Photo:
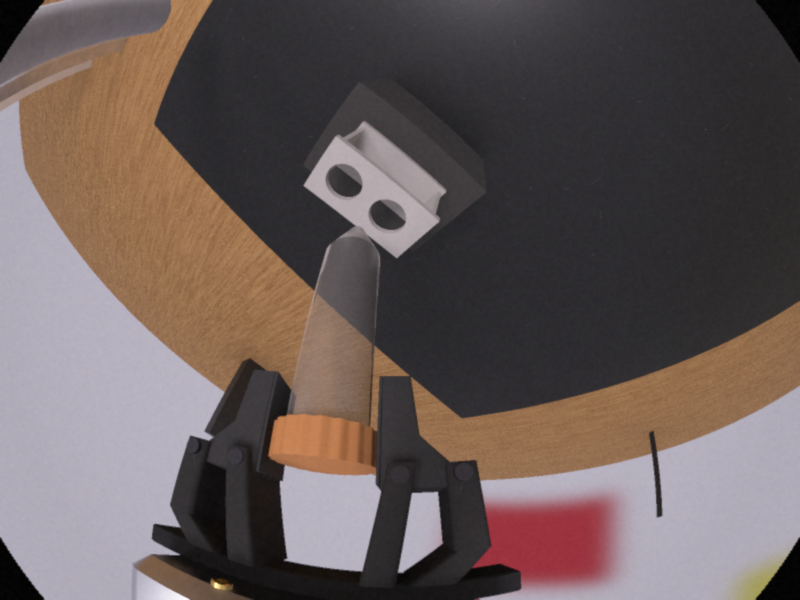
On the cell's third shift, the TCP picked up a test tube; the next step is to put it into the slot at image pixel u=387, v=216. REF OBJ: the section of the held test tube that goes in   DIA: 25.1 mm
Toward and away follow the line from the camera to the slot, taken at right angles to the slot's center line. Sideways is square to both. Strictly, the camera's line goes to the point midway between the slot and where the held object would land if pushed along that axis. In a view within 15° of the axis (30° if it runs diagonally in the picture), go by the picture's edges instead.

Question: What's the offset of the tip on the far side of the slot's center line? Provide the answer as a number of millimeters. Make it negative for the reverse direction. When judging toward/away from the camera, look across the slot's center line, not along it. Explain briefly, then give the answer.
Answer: Tip at (357, 231), slot at (387, 216)
Gap along the axis ≈ 43.9 mm
Pushed straight in, it lands at (381, 196)
Its miss has a component of 14.6 px toward the camera
Scale that way ≈ 1.33 px/mm
Offset = 14.6 / 1.33 = 11.0 mm
Answer: -11.0
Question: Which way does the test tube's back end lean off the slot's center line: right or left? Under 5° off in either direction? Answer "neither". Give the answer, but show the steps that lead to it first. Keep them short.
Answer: Tip at (357, 231)
50 mm back along its center line: (344, 304)
If it were straight, that would be at (316, 298)
The difference has a component of 27.8 px right
At about 2.57 px/mm, that's 27.8 / 2.57 = 10.8 mm
Its back end leans asin(10.8 / 50) = 12° that way, so its tip points left
Answer: Right
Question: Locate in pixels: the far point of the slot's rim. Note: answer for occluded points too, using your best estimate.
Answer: (378, 230)
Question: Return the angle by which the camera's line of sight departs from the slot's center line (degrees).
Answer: 32°
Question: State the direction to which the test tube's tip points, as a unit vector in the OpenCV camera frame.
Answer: [0.00, -0.74, 0.68]
